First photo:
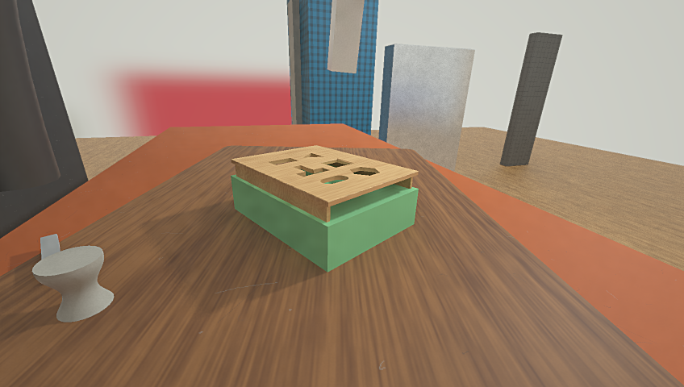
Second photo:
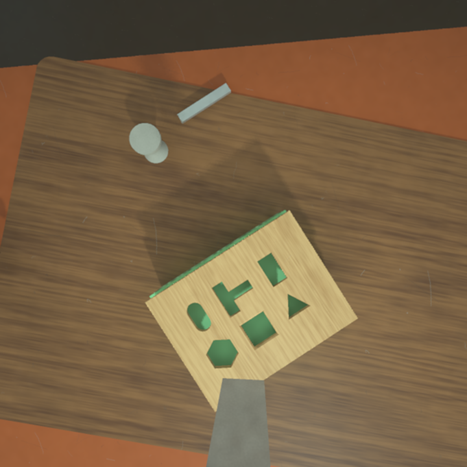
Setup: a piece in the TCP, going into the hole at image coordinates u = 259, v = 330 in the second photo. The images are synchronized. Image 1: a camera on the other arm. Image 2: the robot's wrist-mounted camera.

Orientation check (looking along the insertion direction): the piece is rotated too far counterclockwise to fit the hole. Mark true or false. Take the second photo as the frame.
False
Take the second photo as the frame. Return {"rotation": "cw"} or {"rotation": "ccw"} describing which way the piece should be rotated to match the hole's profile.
{"rotation": "ccw"}
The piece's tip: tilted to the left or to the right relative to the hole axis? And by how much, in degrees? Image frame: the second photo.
6° right
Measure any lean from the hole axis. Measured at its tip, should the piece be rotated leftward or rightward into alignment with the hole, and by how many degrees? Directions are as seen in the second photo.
Leftward, 6°
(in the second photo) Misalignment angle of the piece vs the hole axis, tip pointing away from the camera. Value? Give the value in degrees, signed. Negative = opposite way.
-2
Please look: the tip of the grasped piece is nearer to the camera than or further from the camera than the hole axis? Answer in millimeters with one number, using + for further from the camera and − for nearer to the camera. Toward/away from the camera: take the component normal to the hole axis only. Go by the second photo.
-4
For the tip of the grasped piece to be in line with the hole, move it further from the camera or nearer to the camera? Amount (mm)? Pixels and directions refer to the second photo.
4 mm further
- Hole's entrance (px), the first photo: [336, 162]
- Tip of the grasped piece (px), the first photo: [341, 71]
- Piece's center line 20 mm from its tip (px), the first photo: [343, 43]
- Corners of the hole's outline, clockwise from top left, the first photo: [320, 162], [337, 158], [353, 163], [336, 167]
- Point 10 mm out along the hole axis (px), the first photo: [336, 152]
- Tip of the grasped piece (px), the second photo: [243, 399]
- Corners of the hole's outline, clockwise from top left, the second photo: [240, 326], [263, 311], [277, 334], [255, 348]
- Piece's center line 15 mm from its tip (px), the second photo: [241, 427]
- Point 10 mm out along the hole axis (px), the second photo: [260, 335]
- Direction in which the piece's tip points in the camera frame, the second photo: [0.08, -0.05, 1.00]
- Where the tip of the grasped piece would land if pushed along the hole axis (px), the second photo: [237, 329]
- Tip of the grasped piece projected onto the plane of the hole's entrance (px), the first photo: [339, 167]
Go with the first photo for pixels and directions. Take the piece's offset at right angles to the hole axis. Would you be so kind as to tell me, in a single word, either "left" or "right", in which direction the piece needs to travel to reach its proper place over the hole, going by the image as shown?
left
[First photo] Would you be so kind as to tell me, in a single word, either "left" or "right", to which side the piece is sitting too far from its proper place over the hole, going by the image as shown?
right
